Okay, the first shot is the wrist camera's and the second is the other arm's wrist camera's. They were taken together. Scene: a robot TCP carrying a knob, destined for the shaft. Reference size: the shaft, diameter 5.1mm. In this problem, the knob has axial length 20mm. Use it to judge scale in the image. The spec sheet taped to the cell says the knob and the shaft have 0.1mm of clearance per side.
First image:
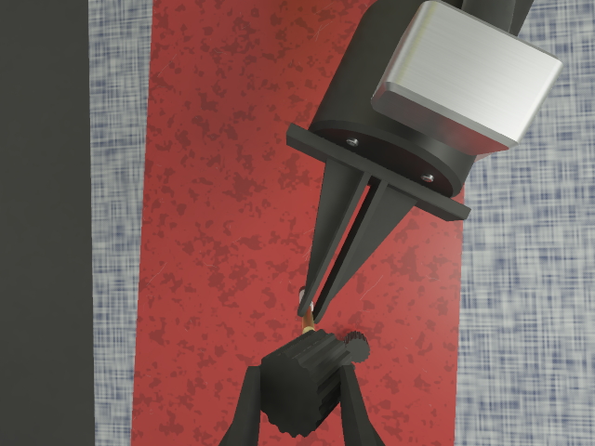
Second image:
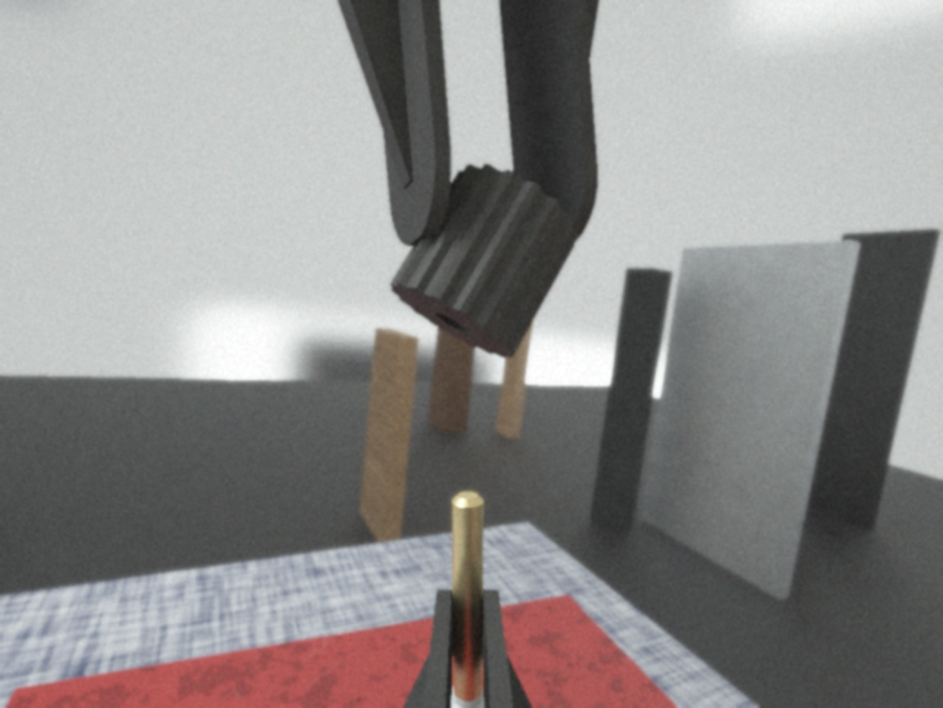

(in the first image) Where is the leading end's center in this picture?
[323, 363]
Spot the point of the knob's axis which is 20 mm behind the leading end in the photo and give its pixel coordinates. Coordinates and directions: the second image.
[514, 212]
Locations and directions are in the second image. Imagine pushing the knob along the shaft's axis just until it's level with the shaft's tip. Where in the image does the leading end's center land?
[451, 502]
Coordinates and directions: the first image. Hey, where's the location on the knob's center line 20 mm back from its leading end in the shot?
[285, 394]
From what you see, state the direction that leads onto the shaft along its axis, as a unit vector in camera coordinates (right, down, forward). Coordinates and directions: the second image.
[0.00, 0.99, 0.13]
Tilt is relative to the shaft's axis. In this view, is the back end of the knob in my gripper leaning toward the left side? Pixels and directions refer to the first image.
Yes
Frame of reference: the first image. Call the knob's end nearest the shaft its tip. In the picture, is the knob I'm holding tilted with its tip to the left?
No
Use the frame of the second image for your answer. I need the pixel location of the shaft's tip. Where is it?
[467, 495]
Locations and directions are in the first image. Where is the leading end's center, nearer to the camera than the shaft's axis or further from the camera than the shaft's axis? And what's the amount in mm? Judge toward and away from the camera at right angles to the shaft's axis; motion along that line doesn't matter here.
Nearer, 0.9 mm
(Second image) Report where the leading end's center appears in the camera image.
[451, 322]
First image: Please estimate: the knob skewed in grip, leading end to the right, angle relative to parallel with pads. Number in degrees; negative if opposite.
33
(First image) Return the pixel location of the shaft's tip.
[309, 333]
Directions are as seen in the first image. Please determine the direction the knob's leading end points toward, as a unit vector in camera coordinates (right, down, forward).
[0.55, -0.03, 0.83]
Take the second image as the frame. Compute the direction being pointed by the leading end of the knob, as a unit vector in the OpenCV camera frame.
[-0.49, 0.86, -0.13]
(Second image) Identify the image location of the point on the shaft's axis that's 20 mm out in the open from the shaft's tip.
[467, 373]
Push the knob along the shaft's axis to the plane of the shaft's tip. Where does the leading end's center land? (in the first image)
[317, 330]
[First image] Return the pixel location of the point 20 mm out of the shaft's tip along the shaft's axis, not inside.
[311, 355]
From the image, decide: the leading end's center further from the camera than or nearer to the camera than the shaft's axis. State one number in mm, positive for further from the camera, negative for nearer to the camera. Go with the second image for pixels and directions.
-2.6
